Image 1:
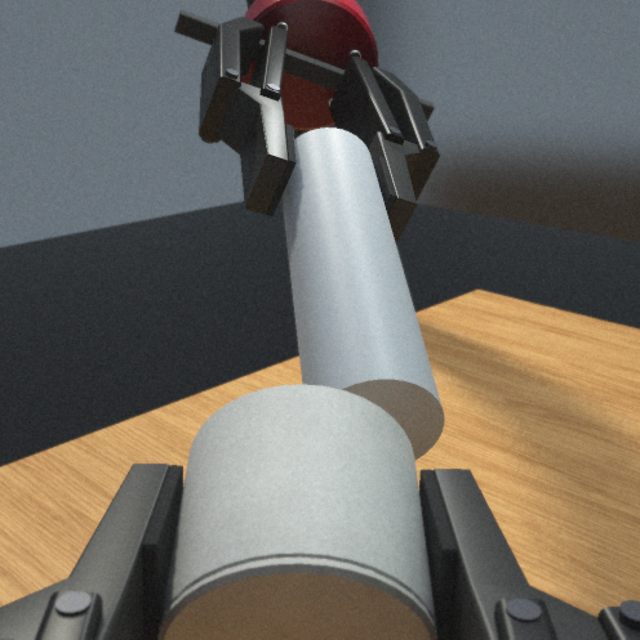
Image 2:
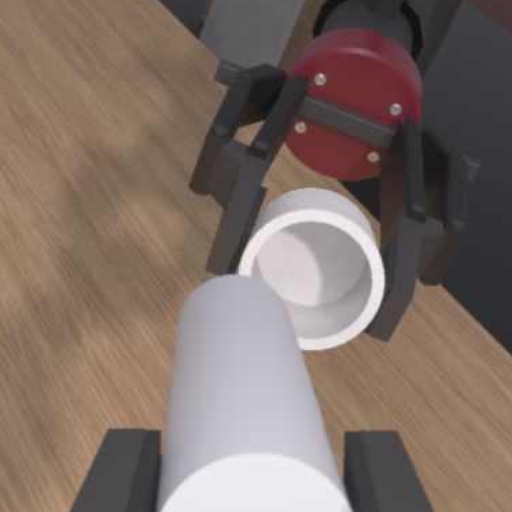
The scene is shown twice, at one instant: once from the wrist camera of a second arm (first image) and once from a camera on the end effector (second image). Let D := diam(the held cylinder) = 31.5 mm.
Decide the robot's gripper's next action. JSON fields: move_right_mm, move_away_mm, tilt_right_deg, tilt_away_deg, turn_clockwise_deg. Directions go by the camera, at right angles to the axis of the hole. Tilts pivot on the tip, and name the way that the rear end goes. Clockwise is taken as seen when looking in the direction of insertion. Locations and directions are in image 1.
{"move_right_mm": -16.0, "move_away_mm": -15.4, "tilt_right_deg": 5, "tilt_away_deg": 4, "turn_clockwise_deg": 0}
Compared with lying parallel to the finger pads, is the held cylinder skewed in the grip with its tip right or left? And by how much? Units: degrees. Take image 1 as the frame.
right, 3°
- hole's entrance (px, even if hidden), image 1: (301, 470)
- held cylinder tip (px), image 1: (376, 428)
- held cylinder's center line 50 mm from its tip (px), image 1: (349, 291)
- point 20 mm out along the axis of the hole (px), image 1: (303, 399)
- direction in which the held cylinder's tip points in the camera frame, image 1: [0.09, 0.59, -0.80]
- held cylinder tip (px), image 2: (234, 330)
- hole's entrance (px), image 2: (311, 280)
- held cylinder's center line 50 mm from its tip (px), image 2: (240, 395)
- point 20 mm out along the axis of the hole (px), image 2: (310, 299)
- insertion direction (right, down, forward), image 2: [0.07, -0.18, 0.98]
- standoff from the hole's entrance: 2.6 cm
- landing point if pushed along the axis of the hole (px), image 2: (241, 302)
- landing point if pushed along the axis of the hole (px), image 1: (384, 521)
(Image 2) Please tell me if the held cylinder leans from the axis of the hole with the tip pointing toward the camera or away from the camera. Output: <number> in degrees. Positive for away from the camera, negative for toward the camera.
2
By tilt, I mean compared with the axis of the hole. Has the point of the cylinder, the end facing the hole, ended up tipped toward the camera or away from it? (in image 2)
Away from it
